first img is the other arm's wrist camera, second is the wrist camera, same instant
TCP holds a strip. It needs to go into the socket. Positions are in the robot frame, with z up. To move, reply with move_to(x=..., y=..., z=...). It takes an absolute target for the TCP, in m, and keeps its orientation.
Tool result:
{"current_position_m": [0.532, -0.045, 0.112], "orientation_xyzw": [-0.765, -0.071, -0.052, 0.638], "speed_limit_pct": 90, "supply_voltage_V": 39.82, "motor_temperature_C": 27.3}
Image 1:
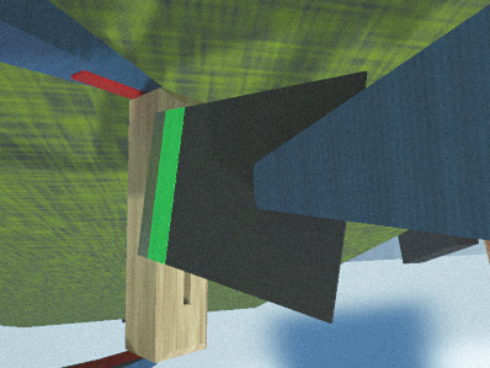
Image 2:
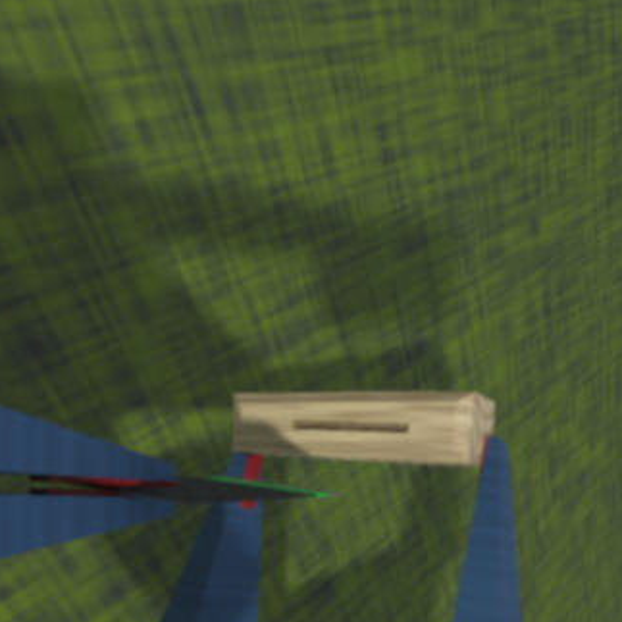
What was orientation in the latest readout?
[-0.765, -0.071, -0.052, 0.638]
